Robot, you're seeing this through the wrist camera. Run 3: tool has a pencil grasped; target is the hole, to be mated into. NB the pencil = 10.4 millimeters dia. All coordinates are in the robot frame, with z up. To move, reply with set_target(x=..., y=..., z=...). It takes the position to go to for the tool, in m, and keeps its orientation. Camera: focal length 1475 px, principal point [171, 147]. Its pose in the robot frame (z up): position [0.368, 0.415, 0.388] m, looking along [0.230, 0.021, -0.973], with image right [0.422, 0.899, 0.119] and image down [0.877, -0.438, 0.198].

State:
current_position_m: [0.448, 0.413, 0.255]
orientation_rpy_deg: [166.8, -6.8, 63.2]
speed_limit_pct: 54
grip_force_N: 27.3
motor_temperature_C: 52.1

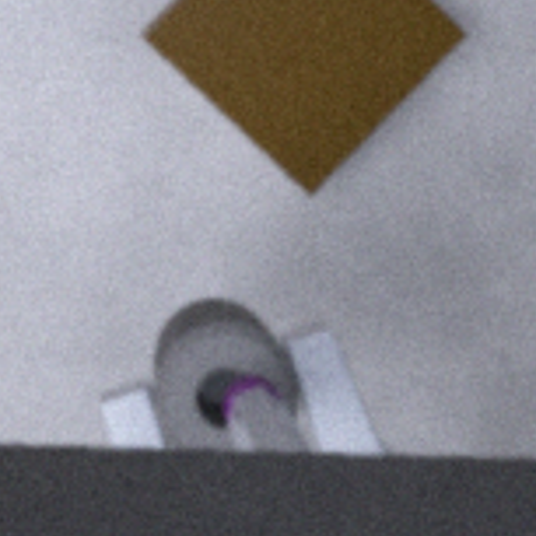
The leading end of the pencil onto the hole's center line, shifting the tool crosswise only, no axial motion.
set_target(x=0.446, y=0.409, z=0.255)
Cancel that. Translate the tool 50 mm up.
set_target(x=0.448, y=0.413, z=0.305)
